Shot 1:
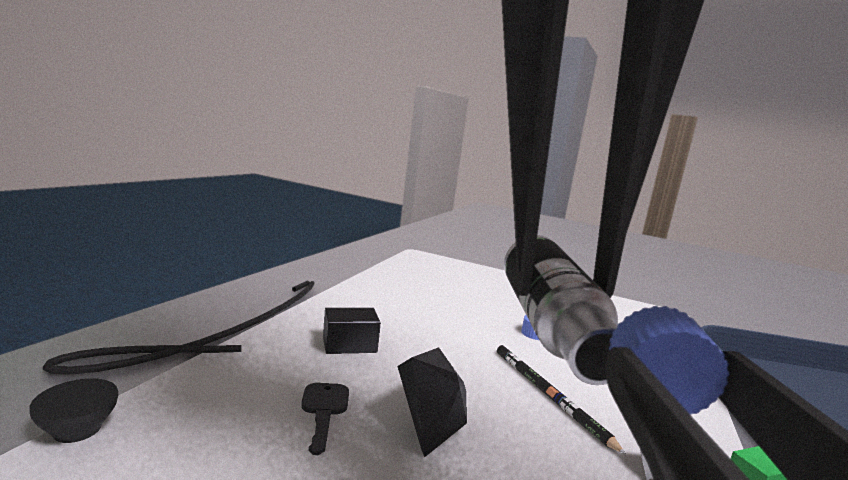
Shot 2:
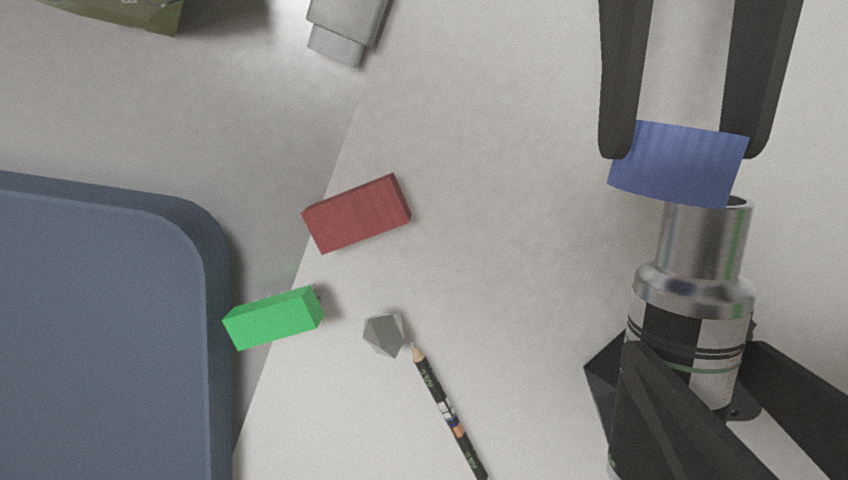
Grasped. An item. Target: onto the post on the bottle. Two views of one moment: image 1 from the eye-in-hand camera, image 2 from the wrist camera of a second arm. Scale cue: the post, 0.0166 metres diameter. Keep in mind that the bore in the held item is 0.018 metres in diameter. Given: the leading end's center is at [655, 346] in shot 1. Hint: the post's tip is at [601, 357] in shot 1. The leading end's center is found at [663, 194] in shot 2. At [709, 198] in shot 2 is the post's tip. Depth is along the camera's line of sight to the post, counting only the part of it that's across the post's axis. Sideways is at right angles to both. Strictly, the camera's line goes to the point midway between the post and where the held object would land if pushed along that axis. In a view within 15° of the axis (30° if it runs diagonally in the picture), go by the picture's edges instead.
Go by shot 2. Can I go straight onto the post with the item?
Not yet. Tilt the item's tail end 6.9° to the left and 5.8° toward the viewer, pivoting on its leading end. Move the item 8.4 mm to the right and 10.1 mm away from the viewer. Then guide it straight on.
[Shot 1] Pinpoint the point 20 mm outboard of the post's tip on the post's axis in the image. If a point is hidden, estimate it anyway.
[636, 405]
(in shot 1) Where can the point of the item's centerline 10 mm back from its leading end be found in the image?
[669, 368]
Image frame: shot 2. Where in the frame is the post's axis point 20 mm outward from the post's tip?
[728, 99]
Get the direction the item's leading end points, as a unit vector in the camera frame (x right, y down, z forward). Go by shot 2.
[-0.15, 0.95, 0.29]
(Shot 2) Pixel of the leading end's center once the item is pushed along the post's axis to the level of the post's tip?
[661, 203]
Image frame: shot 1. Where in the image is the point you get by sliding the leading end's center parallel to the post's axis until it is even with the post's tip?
[652, 342]
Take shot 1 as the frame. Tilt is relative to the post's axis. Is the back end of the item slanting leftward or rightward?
It slants leftward.
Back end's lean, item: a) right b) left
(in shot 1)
b
